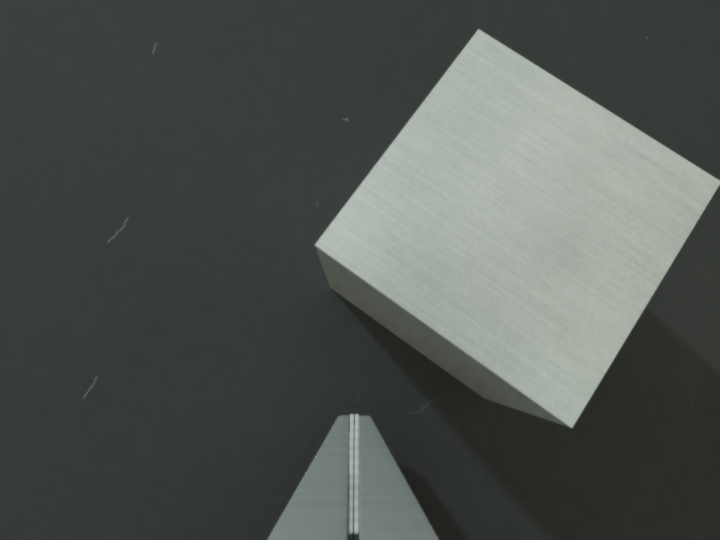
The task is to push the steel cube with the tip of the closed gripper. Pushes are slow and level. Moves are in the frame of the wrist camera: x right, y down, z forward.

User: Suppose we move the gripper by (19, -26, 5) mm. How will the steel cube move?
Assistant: It slides along with almost no turn.

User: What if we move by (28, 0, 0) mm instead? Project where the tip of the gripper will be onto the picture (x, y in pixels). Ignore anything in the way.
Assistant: (463, 420)
